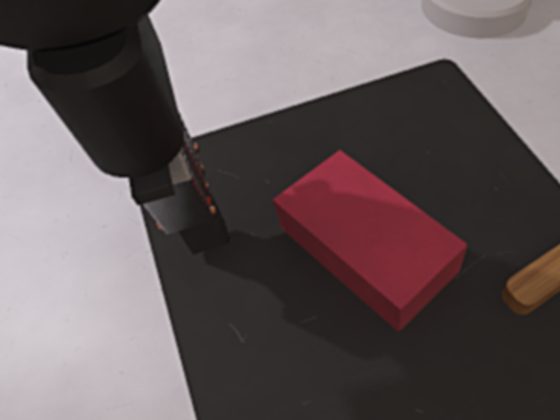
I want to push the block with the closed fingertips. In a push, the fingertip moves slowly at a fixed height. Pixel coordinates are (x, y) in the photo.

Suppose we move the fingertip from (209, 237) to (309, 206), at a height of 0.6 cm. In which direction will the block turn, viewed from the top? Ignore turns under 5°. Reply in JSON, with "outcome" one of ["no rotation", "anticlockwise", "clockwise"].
{"outcome": "clockwise"}

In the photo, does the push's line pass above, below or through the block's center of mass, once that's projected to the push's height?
Above it

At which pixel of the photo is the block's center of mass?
(367, 236)
